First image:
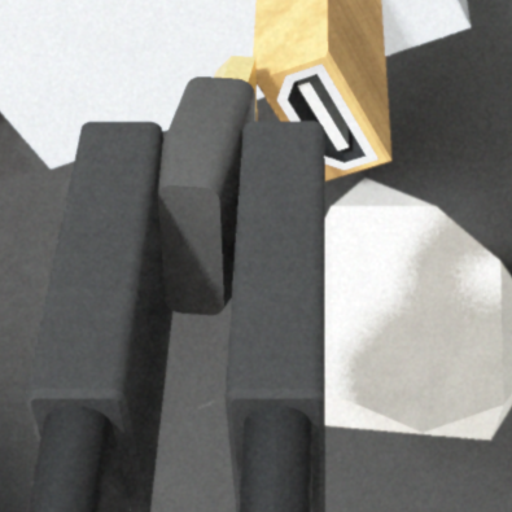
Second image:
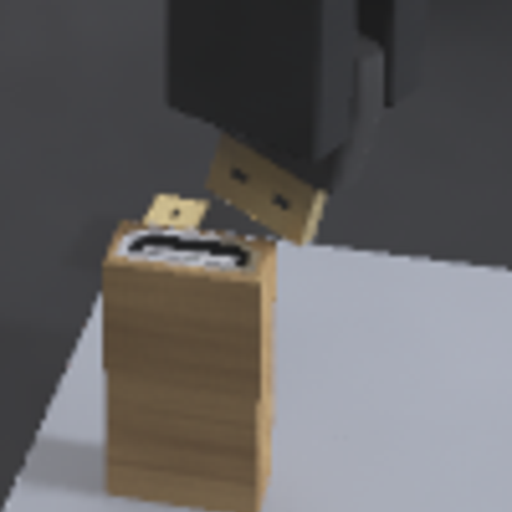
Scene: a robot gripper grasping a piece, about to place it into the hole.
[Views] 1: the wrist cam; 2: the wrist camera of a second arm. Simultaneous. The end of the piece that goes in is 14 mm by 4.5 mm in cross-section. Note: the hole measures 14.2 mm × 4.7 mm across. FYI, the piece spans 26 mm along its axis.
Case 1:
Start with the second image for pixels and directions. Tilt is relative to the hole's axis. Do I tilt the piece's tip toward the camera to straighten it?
Yes.
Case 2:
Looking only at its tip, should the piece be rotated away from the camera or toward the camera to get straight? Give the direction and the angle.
Toward the camera, 2.2°
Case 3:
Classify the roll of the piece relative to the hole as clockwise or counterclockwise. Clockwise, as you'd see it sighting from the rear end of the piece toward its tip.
Clockwise
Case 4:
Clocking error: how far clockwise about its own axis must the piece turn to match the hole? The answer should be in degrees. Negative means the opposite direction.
-24.1
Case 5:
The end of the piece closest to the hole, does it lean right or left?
It leans left.
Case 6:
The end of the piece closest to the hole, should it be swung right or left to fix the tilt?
It should be swung right.
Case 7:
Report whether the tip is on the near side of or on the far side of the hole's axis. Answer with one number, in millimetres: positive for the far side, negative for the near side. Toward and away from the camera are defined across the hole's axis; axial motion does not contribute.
5.9
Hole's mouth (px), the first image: (323, 122)
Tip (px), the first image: (237, 109)
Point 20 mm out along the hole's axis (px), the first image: (324, 256)
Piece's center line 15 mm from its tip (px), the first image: (213, 184)
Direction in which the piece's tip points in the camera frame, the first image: [0.10, -0.53, 0.84]
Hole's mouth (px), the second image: (189, 249)
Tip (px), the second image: (261, 212)
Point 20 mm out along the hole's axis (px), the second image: (190, 98)
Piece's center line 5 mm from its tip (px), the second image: (272, 177)
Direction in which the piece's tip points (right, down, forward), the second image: [-0.22, 0.89, 0.41]
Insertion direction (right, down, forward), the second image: [0.02, 0.93, 0.36]
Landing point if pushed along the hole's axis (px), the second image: (261, 224)
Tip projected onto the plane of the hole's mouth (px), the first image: (238, 99)
